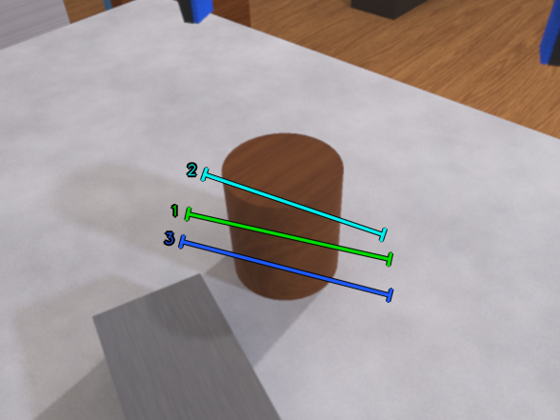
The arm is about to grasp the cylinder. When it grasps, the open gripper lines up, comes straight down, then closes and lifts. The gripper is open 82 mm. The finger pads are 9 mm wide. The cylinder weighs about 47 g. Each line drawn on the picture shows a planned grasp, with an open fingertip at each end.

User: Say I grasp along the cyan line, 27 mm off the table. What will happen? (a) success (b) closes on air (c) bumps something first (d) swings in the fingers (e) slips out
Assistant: a
